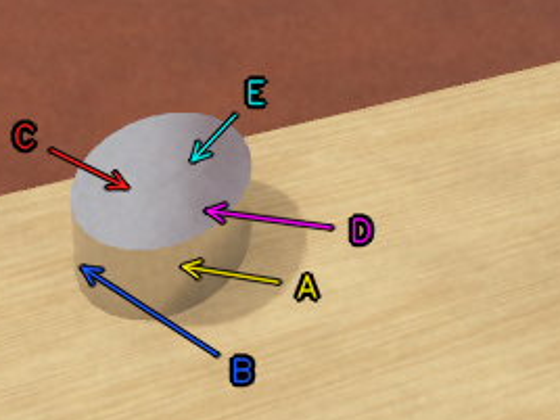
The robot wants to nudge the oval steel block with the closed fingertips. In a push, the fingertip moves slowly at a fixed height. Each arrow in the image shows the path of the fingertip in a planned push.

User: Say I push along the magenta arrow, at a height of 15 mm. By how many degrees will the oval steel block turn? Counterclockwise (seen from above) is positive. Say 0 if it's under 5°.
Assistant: 0
